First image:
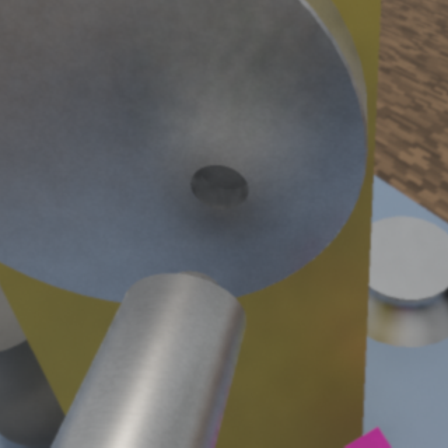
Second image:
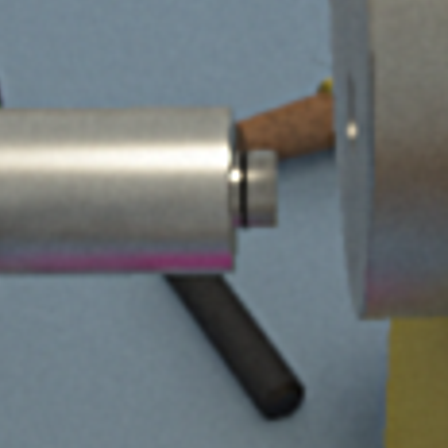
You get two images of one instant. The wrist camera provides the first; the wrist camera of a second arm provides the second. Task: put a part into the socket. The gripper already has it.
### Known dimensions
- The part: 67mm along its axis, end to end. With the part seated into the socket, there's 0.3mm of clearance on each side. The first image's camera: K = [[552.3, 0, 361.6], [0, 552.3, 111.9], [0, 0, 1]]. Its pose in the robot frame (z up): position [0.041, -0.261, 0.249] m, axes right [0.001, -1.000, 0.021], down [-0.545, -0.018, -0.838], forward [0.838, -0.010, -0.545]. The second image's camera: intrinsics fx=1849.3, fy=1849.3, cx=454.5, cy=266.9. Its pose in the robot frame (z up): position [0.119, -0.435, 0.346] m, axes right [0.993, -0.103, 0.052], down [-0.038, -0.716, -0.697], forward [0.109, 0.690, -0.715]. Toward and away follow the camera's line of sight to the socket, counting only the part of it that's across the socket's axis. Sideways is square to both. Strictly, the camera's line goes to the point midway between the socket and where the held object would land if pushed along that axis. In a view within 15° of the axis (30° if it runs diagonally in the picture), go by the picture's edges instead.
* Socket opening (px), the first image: (219, 187)
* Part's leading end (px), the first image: (195, 288)
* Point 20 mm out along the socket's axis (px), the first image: (196, 257)
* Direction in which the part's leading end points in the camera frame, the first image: [0.05, -0.56, 0.83]
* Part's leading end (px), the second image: (276, 189)
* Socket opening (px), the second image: (351, 114)
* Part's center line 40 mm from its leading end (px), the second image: (14, 192)
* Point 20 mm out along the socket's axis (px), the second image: (213, 118)
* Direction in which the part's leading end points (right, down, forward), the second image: [1.00, -0.01, 0.07]
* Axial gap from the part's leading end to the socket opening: 11 mm
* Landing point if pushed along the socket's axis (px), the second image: (347, 187)
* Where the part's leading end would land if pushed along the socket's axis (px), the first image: (207, 250)
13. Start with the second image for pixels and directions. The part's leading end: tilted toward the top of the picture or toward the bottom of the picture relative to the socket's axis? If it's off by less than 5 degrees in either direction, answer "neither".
neither
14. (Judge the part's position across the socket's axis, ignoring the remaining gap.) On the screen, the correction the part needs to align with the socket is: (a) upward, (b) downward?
(a) upward
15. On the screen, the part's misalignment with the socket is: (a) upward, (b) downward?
(b) downward
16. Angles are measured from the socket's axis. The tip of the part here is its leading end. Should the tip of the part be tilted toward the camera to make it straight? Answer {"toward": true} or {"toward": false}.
{"toward": false}
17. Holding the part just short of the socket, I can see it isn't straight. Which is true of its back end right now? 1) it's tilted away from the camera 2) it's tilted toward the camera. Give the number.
1
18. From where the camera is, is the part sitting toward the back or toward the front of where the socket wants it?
back
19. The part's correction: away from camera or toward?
Toward the camera.
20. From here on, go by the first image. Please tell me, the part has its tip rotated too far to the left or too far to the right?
Too far to the right.
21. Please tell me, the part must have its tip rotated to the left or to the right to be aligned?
To the left.
